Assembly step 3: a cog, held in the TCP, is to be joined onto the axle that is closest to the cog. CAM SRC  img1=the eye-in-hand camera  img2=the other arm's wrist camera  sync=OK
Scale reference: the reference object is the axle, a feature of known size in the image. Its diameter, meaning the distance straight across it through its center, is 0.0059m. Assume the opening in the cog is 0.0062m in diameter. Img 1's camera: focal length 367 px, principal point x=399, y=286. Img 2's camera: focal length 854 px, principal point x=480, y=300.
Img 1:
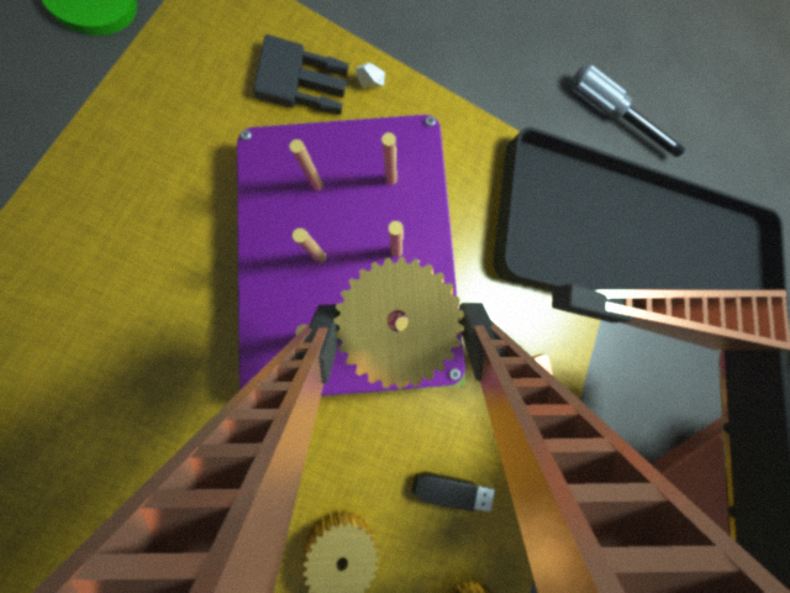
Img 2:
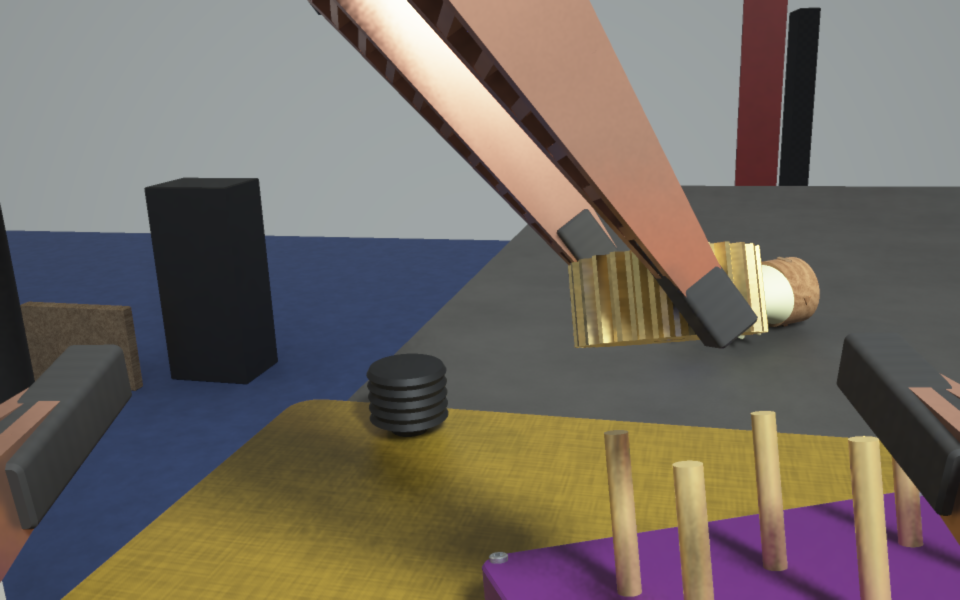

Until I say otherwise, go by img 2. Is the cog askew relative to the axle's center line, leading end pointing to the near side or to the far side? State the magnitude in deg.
Near side, 7 degrees

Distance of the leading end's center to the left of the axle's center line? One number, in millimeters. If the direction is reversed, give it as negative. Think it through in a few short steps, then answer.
Leading end at x=669, y=340, axle at x=687, y=464
Gap along the axis ≈ 25.0 mm
Pushed straight on, it lands at x=679, y=465
Its miss has a component of 7.9 px left
Scale that way ≈ 5.15 px/mm
Offset = 7.9 / 5.15 = 1.5 mm
=> 1.5

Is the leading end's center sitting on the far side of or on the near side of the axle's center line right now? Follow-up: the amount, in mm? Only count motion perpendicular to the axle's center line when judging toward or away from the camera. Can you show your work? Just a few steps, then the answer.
Leading end at x=669, y=340, axle at x=687, y=464
Gap along the axis ≈ 25.0 mm
Pushed straight on, it lands at x=679, y=465
Its miss has a component of 0.7 px to the near side
Scale that way ≈ 1.18 px/mm
Offset = 0.7 / 1.18 = 0.6 mm
=> Near side, 0.6 mm
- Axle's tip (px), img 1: x=403, y=324
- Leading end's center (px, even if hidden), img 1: x=403, y=325
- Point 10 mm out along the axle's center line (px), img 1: x=403, y=322
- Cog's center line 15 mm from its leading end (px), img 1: x=398, y=321
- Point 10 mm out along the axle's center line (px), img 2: x=683, y=414
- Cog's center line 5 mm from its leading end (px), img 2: x=667, y=314
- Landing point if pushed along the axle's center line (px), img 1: x=403, y=328

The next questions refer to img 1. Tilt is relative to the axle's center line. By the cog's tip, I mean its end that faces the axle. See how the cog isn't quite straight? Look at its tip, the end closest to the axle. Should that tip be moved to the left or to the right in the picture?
Left
